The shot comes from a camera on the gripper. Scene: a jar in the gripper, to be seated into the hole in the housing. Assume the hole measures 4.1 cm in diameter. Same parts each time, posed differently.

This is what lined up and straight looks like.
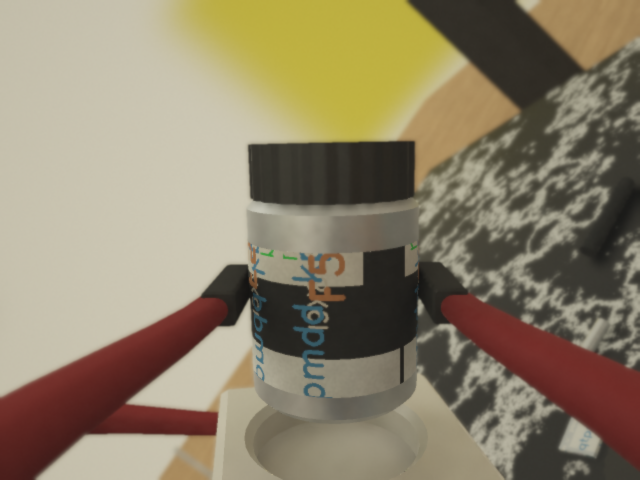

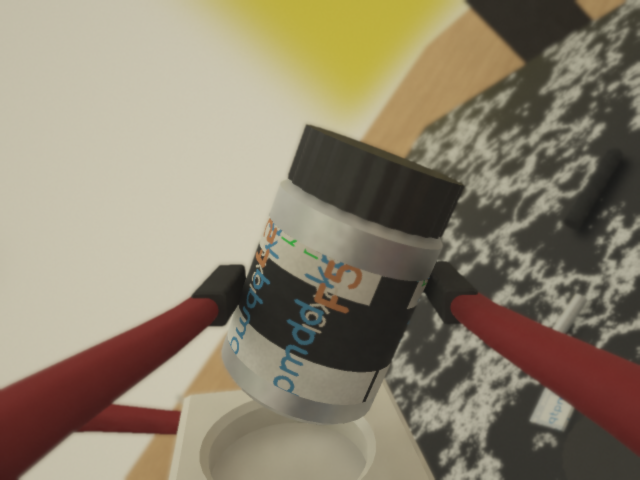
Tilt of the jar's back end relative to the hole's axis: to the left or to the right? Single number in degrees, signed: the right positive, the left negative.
22
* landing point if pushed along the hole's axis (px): (298, 442)
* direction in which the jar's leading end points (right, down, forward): [-0.35, 0.91, 0.24]

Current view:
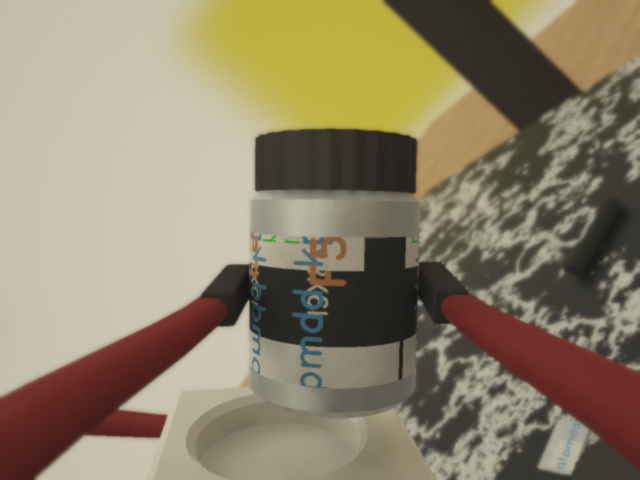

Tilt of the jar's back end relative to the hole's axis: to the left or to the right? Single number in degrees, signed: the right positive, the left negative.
1
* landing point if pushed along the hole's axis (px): (331, 438)
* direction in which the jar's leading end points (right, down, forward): [-0.02, 1.00, 0.06]

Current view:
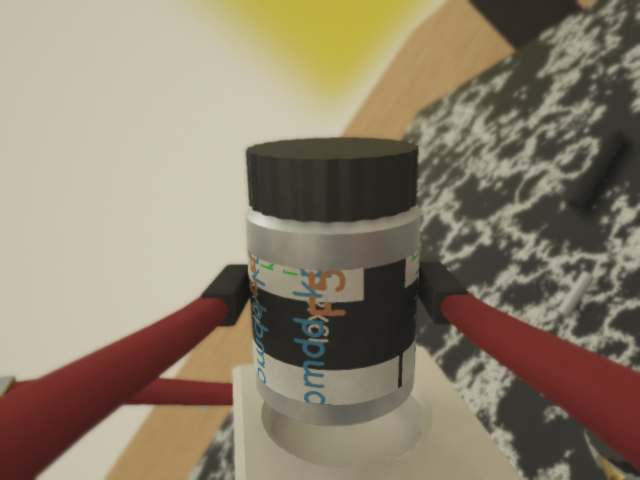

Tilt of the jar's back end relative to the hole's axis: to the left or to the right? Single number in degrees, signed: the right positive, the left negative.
0
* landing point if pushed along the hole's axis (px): (335, 418)
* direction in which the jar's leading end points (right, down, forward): [0.02, 0.95, 0.30]

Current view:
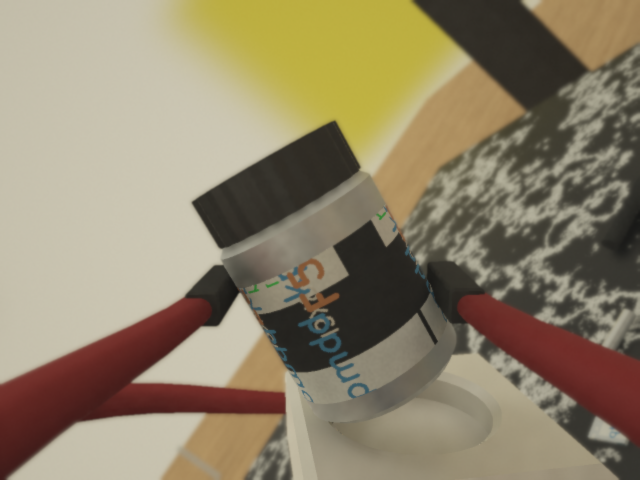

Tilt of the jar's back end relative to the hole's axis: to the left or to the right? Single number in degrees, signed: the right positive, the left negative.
-28
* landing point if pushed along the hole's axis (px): (385, 412)
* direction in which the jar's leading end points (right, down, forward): [0.49, 0.86, 0.15]

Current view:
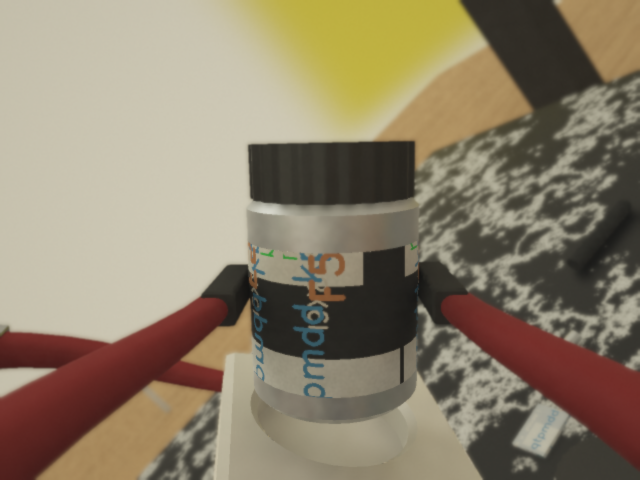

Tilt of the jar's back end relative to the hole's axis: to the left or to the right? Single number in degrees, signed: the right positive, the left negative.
-10
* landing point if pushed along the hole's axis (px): (327, 429)
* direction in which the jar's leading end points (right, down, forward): [0.02, 0.98, 0.18]
